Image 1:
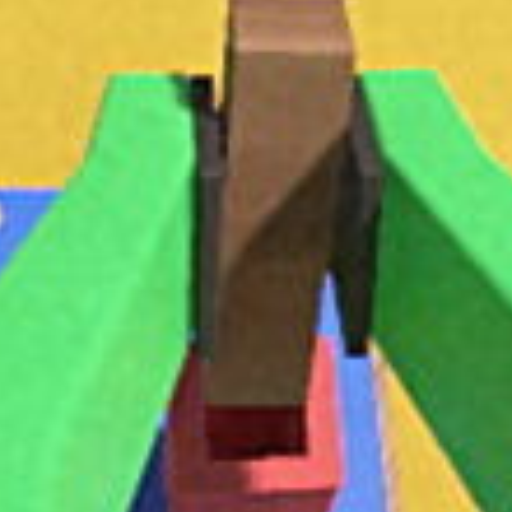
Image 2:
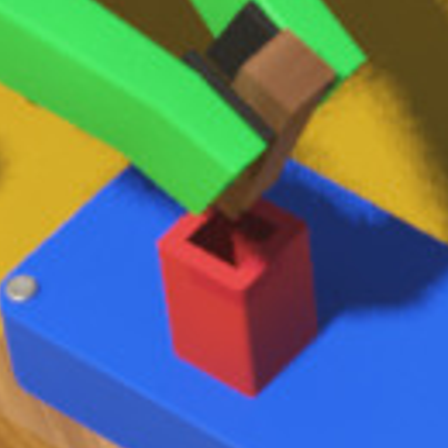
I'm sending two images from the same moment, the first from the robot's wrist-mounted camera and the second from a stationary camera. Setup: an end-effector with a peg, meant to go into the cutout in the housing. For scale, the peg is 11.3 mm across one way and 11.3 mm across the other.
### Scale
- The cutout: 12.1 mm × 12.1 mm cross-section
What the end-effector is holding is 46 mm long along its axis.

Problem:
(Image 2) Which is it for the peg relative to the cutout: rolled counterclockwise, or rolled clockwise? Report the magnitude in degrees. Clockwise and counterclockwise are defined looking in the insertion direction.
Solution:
1.7° clockwise

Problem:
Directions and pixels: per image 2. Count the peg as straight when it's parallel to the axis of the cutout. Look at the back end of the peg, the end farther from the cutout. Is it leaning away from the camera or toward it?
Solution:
Toward it

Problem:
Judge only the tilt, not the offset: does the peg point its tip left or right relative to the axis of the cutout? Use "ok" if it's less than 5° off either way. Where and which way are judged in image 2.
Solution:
Left

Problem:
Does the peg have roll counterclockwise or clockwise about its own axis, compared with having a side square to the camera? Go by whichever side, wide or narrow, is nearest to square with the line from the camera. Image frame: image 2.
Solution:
Clockwise
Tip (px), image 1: (252, 369)
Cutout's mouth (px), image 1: (255, 413)
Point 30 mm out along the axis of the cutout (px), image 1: (276, 311)
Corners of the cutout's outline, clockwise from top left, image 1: (202, 368), (302, 364), (310, 457), (207, 462)
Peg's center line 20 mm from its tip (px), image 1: (268, 232)
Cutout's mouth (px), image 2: (232, 234)
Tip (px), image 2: (231, 179)
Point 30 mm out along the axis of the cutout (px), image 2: (217, 121)
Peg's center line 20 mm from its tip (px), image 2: (255, 133)
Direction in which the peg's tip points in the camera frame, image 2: [-0.38, 0.42, 0.82]
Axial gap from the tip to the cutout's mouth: 13.7 mm
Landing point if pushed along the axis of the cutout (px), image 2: (237, 229)
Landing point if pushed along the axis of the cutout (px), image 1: (244, 412)
